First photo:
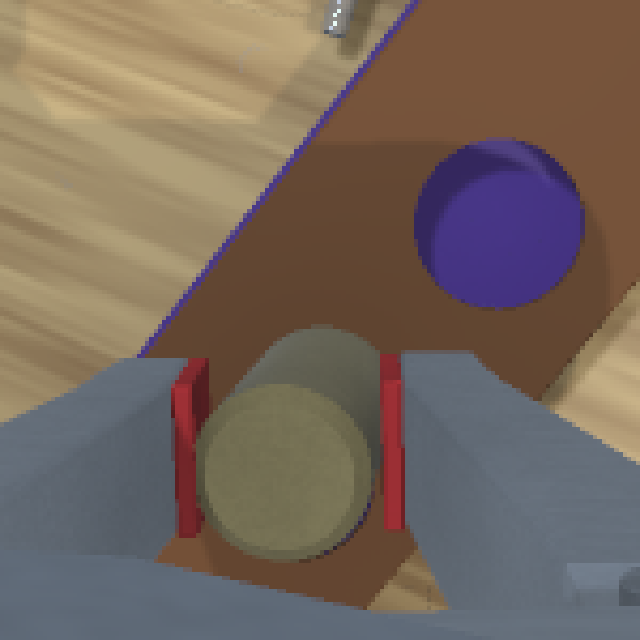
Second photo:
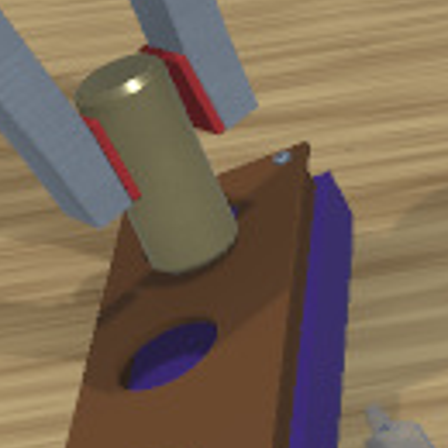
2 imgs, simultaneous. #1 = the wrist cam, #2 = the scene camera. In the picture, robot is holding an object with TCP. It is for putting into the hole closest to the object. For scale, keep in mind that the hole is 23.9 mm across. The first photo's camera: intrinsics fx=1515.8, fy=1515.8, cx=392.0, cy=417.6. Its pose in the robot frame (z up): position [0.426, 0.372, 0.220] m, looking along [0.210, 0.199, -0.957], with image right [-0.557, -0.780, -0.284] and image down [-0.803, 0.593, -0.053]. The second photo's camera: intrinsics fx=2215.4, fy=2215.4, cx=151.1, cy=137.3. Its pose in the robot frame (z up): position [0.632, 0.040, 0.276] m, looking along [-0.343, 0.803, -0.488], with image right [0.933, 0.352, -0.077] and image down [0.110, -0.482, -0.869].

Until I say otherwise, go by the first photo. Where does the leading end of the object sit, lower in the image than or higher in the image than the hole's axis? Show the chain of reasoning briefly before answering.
Tip at [324, 397], hole at [291, 482]
Gap along the axis ≈ 1.4 mm
Pushed straight in, it lands at [324, 395]
Its miss has a component of 87.0 px toward the top of the picture
Scale that way ≈ 6.84 px/mm
Offset = 87.0 / 6.84 = 12.7 mm
Final answer: higher

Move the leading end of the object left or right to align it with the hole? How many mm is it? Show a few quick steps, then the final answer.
Tip at [324, 397], hole at [291, 482]
Gap along the axis ≈ 1.4 mm
Pushed straight in, it lands at [324, 395]
Its miss has a component of 34.2 px right
Scale that way ≈ 7.0 px/mm
Offset = 34.2 / 7.0 = 4.9 mm
Final answer: 4.9 mm left

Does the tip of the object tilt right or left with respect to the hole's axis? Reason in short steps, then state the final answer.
Tip at [324, 397]
30 mm back along its center line: [296, 446]
If it were straight, that would be at [318, 442]
The difference has a component of 22.2 px left
At about 8.21 px/mm, that's 22.2 / 8.21 = 2.7 mm
Its back end leans asin(2.7 / 30) = 5° that way, so its tip points right
Final answer: right
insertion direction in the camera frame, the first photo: [-0.02, -0.20, 0.98]
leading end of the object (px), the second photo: [197, 251]
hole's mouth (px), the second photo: [189, 230]
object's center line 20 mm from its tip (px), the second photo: [161, 174]
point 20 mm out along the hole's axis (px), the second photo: [148, 160]
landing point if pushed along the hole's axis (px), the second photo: [200, 256]

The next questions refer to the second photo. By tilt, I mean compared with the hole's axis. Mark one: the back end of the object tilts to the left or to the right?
right
